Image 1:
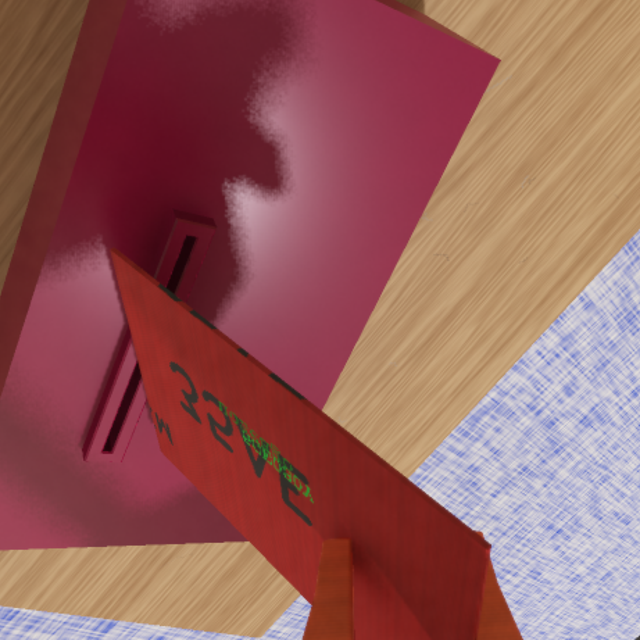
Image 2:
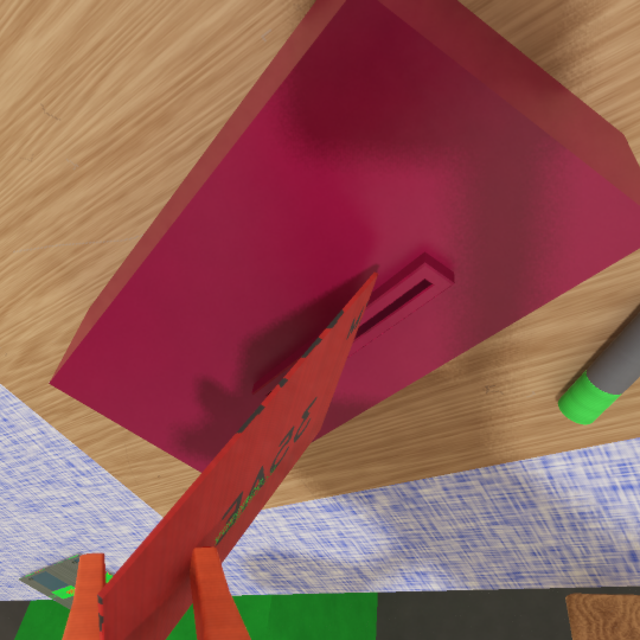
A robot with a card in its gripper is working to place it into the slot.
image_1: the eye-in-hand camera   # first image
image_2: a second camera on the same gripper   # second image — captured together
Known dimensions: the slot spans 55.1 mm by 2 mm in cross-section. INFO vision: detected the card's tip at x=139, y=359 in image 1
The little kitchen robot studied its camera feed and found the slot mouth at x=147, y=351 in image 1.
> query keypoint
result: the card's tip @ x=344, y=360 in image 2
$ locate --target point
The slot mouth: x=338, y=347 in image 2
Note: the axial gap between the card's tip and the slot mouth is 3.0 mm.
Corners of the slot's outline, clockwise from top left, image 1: x=186, y=237, x=196, y=239, x=112, y=451, x=102, y=451
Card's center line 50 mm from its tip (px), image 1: x=300, y=508
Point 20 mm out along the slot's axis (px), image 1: x=163, y=416
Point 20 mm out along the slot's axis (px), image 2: x=331, y=411
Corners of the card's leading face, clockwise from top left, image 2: x=372, y=276, x=376, y=278, x=321, y=426, x=318, y=424
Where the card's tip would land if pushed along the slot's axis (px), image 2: x=345, y=351
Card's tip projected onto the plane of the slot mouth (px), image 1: x=137, y=350
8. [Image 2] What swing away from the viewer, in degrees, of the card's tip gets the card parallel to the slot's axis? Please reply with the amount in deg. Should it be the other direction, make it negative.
-5
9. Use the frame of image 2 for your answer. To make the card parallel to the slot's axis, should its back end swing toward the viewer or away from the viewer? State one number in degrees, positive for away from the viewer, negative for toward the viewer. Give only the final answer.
5
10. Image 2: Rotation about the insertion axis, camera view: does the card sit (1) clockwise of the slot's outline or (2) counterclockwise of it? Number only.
2
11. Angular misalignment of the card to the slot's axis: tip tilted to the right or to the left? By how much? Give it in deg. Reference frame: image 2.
Right, 21°
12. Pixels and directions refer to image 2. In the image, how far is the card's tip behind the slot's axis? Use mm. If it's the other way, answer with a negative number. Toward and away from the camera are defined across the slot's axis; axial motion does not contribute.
1.1
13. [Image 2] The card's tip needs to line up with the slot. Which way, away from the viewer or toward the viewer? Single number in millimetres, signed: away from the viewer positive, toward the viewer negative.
-1.1
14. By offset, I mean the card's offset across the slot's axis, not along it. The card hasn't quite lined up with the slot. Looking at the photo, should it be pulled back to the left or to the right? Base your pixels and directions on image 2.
It should be pulled back to the left.
